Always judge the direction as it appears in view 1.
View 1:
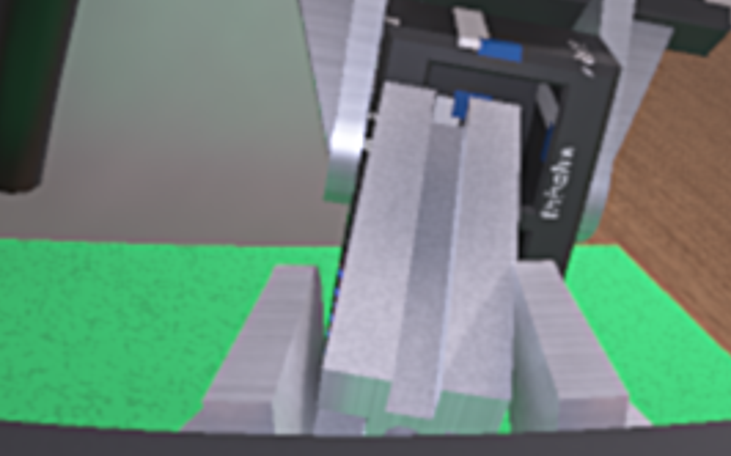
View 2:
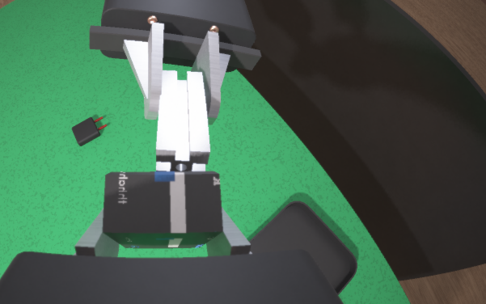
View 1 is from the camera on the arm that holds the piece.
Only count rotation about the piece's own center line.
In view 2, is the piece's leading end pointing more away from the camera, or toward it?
Toward
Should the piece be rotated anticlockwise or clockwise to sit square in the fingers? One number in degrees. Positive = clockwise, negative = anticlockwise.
-9
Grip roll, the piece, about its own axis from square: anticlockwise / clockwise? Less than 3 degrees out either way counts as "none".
Clockwise
